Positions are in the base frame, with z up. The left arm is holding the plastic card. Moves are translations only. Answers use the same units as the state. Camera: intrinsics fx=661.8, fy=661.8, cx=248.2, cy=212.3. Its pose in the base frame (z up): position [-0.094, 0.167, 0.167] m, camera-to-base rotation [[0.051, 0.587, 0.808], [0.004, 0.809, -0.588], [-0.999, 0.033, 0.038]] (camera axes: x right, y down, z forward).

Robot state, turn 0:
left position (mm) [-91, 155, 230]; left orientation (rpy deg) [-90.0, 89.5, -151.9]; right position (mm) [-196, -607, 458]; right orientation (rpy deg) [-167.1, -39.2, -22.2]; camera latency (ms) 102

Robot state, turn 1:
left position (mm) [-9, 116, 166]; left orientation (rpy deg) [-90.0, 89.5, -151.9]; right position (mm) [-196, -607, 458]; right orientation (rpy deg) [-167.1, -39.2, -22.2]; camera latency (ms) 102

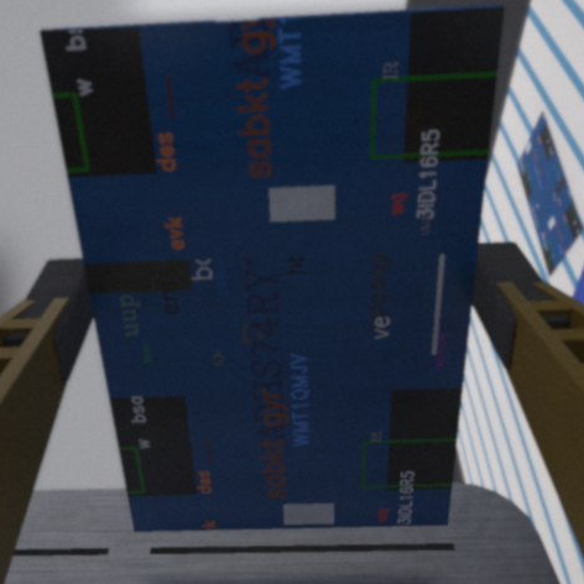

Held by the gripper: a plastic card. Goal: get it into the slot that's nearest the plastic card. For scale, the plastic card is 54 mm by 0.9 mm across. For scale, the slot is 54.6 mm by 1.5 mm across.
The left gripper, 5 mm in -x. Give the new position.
[-14, 116, 166]
